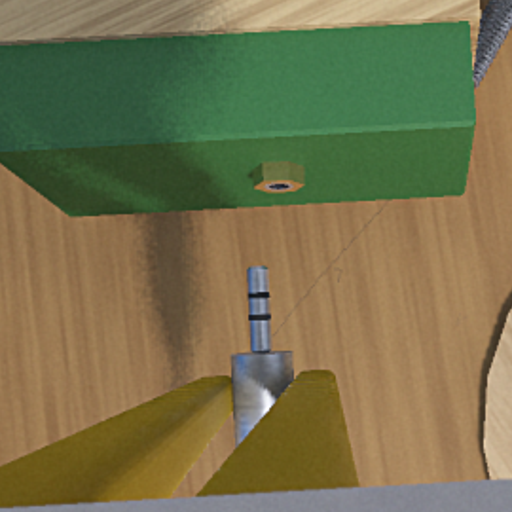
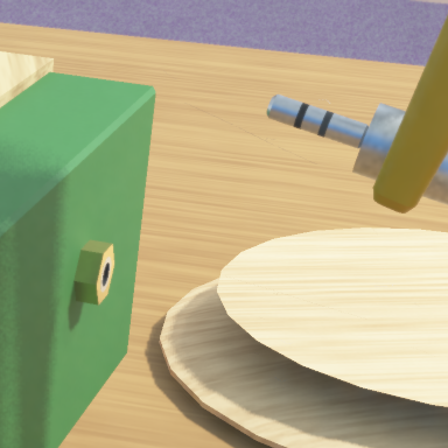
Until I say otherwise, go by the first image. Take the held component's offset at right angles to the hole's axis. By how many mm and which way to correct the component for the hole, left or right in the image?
4.3 mm right

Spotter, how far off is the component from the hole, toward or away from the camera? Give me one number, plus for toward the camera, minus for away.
+29.2 mm

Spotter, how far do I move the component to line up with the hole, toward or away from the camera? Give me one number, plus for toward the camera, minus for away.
-29.2 mm

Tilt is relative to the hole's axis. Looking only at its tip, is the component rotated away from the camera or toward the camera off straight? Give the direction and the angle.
Toward the camera, 11°

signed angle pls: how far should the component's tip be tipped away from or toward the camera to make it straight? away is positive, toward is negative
+11°

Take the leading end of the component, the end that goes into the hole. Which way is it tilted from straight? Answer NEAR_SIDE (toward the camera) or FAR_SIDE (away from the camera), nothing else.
NEAR_SIDE
